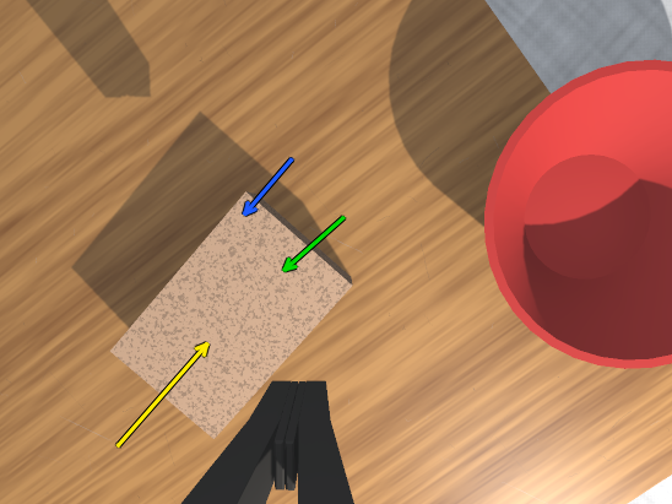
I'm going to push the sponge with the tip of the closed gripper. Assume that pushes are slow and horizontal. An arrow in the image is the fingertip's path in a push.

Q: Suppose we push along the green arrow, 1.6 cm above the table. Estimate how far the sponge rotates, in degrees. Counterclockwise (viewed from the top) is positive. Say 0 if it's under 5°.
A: 0
